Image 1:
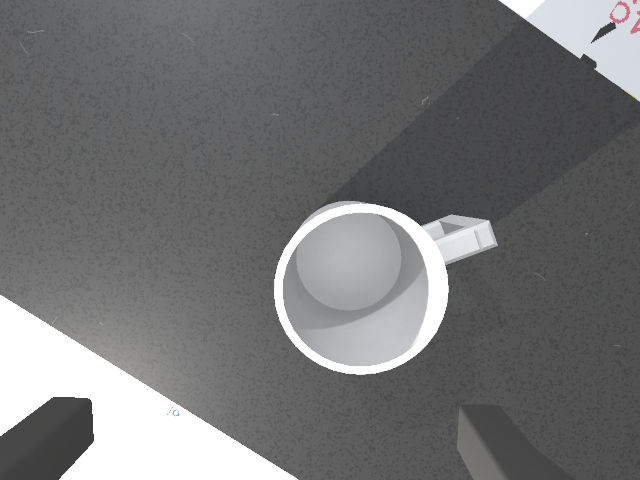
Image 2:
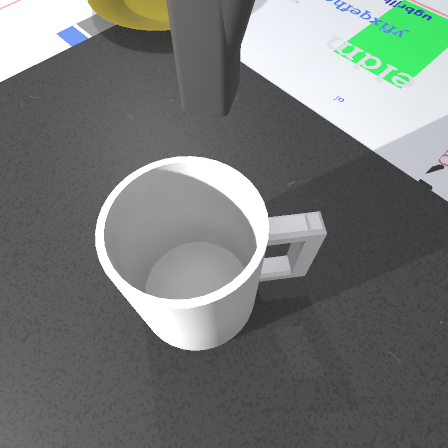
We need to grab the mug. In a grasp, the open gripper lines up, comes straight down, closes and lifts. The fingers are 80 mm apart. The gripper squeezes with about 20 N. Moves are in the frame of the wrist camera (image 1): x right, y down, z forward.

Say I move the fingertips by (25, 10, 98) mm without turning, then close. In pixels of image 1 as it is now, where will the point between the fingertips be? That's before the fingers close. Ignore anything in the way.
(352, 349)

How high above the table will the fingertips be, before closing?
70 mm

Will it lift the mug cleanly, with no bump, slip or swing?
No

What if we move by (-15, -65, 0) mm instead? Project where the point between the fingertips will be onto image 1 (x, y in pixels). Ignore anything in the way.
(208, 130)

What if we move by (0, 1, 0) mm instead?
(275, 427)

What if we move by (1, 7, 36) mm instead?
(291, 394)
